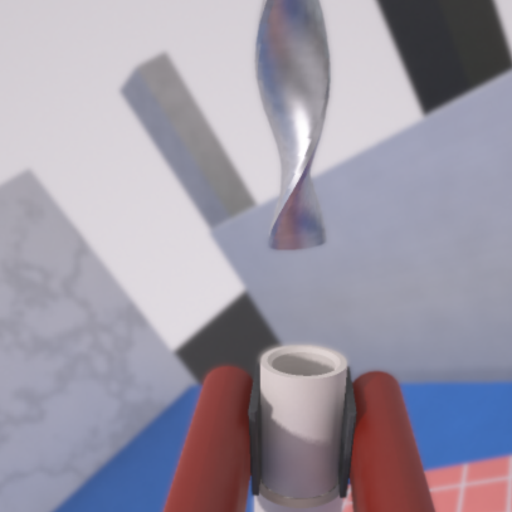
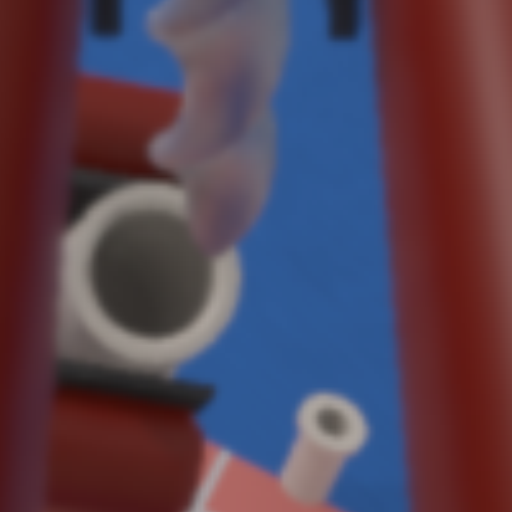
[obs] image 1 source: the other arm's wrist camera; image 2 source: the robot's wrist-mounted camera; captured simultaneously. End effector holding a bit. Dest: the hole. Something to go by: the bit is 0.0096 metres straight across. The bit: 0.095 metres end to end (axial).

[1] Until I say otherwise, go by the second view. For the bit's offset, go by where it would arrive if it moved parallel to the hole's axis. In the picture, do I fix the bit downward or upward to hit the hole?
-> Fix it downward in the picture.
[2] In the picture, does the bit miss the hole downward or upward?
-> It misses upward in the picture.
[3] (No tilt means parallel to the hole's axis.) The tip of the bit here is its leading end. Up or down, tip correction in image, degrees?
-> Up 4.9°
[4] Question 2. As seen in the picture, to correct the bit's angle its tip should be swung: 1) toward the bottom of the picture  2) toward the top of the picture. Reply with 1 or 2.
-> 2
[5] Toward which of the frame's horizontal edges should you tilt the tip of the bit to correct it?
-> Toward the top edge
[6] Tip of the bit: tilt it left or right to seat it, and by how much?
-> Left by 14.0°
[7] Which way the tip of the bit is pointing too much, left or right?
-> It points too much to the right.
